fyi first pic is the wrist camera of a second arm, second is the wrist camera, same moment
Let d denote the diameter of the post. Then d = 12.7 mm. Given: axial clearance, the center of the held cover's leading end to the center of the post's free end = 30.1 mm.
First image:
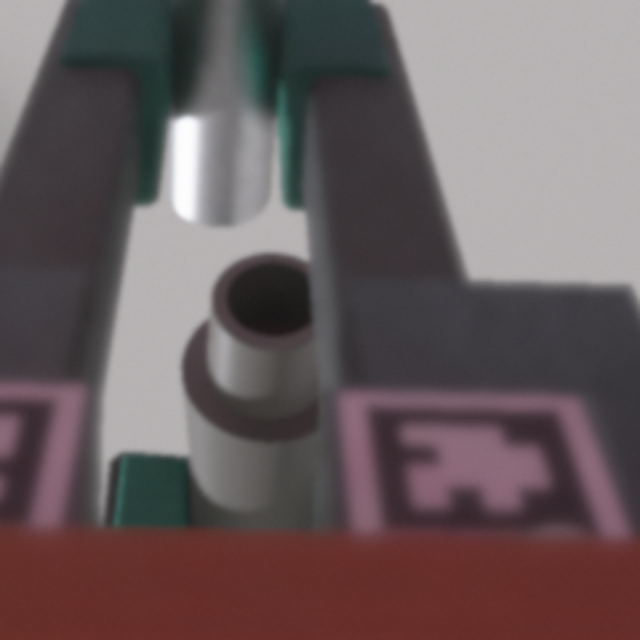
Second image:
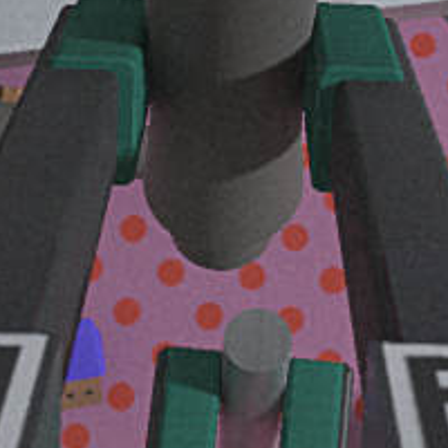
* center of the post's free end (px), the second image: (257, 339)
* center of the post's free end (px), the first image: (221, 188)
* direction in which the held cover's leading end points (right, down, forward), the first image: [0.07, -0.80, -0.60]
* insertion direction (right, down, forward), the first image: [0.07, -0.77, -0.63]
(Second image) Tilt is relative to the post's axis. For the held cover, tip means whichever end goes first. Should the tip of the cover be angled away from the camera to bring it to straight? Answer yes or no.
no
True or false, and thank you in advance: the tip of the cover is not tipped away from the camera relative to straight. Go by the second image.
False
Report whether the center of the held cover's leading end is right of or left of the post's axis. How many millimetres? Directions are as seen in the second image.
8 mm left
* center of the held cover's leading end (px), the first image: (273, 298)
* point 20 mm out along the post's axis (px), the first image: (217, 288)
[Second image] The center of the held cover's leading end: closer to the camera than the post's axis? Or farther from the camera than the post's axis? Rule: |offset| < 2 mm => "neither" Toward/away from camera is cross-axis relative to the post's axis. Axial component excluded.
farther
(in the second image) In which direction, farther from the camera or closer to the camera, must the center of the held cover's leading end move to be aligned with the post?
closer
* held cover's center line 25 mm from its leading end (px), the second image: (225, 147)
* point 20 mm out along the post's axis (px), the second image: (262, 289)
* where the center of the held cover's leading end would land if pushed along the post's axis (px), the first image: (284, 153)
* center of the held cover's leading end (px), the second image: (221, 223)
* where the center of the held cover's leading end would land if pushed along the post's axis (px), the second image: (218, 304)
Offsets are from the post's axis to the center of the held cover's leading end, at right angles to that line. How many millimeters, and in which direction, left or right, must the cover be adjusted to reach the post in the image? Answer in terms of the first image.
8 mm, left
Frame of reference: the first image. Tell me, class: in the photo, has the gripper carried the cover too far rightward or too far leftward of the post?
It has carried it too far rightward.
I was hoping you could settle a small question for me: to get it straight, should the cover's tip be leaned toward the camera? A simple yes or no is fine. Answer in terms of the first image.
Yes
